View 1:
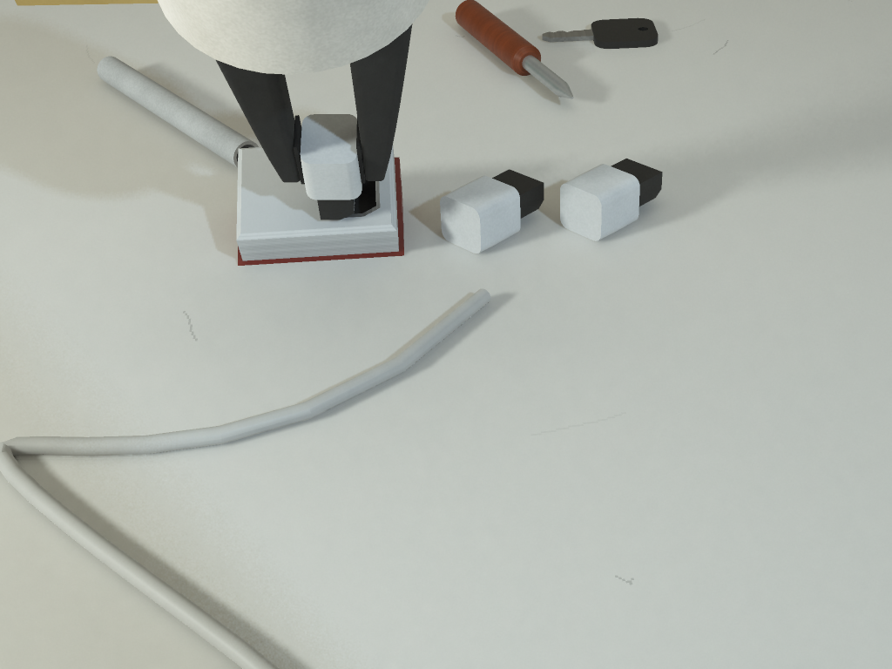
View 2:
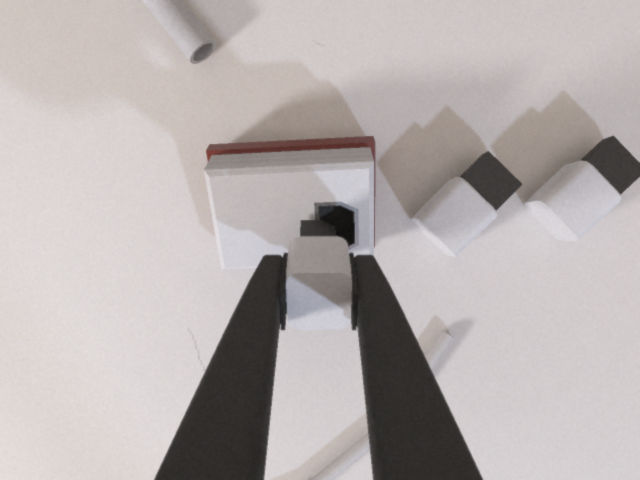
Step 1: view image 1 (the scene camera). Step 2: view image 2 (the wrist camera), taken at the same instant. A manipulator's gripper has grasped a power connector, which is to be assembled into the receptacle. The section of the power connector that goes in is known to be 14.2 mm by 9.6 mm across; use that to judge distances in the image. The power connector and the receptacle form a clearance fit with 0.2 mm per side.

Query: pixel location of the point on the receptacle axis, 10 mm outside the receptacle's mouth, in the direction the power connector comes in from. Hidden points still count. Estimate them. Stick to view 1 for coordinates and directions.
[355, 172]

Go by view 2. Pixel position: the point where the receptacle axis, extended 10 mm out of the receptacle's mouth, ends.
[338, 245]

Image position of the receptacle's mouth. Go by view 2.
[337, 228]

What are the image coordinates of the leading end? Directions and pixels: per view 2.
[317, 241]

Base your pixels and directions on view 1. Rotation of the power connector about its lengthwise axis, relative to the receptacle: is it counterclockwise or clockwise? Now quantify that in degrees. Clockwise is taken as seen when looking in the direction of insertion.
3 degrees clockwise

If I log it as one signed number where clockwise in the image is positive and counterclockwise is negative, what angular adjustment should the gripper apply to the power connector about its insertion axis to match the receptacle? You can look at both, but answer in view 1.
-3°

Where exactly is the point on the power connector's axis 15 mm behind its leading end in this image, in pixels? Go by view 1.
[333, 169]

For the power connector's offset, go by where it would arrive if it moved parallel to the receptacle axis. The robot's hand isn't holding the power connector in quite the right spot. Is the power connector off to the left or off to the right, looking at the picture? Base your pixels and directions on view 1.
It's off to the left.

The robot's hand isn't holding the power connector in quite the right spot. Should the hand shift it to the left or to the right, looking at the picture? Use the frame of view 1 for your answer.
It should shift it to the right.

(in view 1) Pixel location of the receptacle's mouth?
[358, 192]

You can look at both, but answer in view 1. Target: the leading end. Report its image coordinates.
[338, 199]

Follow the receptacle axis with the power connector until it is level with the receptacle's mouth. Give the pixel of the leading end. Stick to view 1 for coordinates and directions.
[338, 202]

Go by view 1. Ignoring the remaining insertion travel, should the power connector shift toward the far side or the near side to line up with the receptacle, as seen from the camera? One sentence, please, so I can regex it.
It should shift toward the far side.

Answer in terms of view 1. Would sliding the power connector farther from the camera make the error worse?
No

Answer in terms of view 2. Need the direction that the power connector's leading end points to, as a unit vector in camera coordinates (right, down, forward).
[-0.01, -0.48, 0.88]

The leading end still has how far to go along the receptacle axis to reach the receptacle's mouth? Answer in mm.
1.7 mm

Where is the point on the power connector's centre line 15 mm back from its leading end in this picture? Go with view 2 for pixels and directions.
[318, 269]

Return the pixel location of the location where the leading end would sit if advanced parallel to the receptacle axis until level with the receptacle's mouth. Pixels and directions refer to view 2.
[317, 238]
